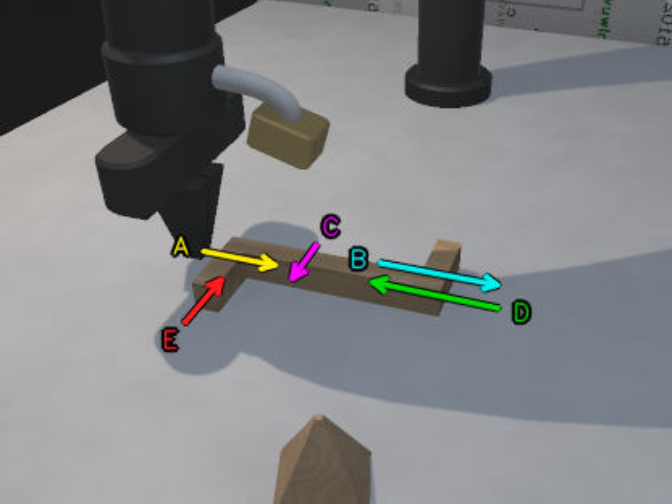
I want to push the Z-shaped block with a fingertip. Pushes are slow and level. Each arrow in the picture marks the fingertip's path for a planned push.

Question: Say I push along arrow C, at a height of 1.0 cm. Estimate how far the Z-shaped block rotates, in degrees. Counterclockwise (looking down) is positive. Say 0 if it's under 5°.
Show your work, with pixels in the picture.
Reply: The push goes from (316, 245) to (292, 278).
In the picture, it goes mostly down.
The center of mass is at (331, 274).
The push's line passes left of the center of mass.
Pushing down, left of the center of mass, turns it counterclockwise.
Answer: 17
